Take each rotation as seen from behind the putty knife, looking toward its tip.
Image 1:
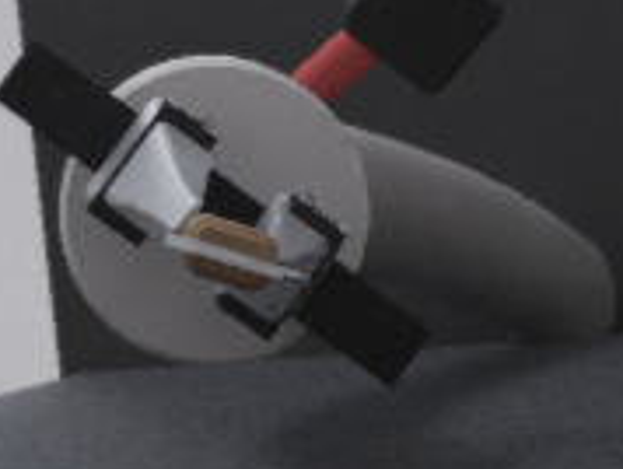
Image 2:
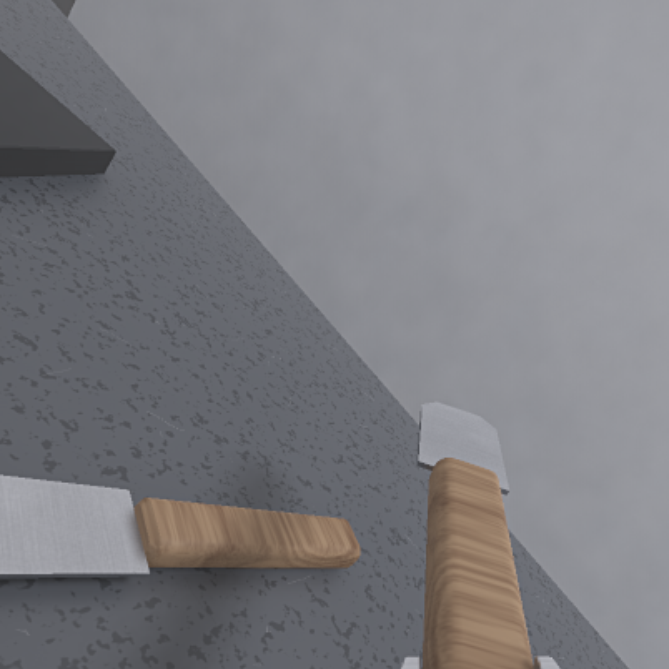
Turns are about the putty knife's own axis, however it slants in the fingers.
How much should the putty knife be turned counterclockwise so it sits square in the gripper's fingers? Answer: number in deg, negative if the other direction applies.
19
